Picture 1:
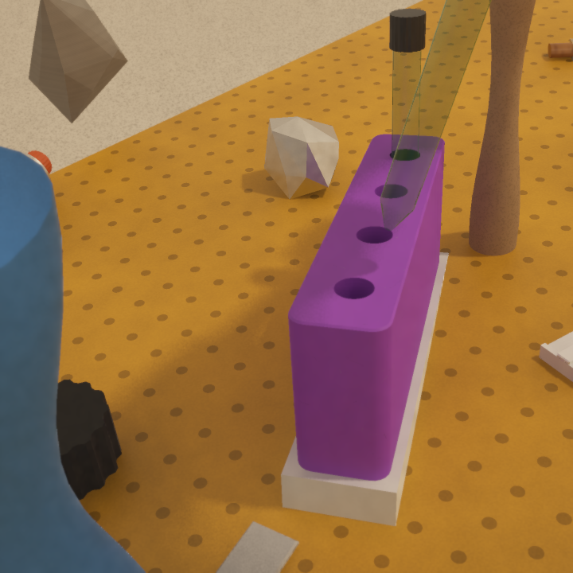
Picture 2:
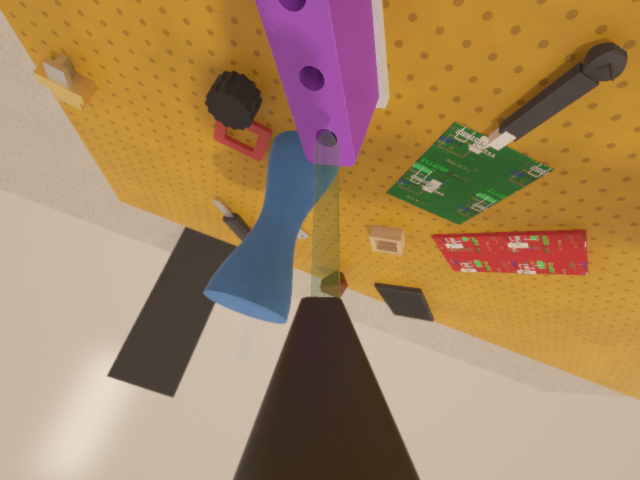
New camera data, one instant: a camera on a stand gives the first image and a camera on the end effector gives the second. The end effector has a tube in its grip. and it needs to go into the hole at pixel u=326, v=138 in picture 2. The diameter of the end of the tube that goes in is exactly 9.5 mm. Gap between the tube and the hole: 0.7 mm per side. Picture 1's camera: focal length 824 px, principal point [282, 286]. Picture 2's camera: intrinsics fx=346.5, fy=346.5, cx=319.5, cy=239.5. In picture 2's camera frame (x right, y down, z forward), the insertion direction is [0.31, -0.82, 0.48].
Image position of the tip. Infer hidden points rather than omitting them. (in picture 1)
[388, 228]
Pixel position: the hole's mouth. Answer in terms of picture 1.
[354, 288]
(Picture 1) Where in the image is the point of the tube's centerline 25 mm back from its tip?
[415, 150]
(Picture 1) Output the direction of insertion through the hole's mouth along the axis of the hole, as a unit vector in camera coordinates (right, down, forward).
[0.06, 0.85, 0.52]
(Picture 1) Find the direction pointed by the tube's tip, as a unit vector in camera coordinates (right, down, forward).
[-0.19, 0.74, 0.65]
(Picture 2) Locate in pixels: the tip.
[326, 131]
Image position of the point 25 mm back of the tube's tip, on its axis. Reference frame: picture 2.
[326, 178]
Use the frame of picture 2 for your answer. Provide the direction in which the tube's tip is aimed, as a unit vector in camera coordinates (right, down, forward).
[0.02, -0.88, 0.48]
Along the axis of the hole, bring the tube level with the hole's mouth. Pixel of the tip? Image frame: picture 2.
[334, 113]
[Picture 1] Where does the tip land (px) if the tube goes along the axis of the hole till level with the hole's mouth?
[388, 264]
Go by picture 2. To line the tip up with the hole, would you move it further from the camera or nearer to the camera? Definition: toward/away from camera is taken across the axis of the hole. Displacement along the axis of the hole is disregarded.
further
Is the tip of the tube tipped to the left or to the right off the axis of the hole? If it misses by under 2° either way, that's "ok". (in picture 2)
left
